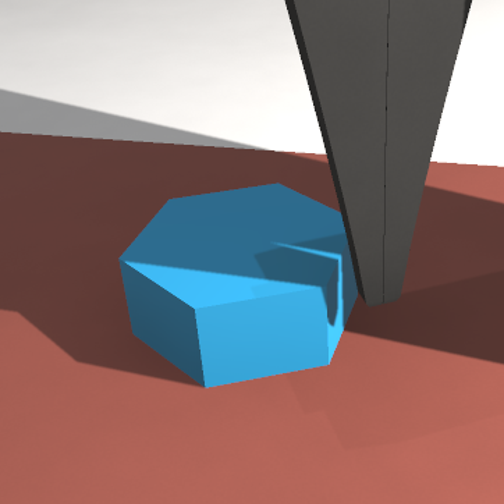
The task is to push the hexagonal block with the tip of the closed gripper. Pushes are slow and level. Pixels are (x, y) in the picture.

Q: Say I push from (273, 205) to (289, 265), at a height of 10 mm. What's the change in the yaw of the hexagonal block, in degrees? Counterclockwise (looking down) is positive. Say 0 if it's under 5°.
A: -12
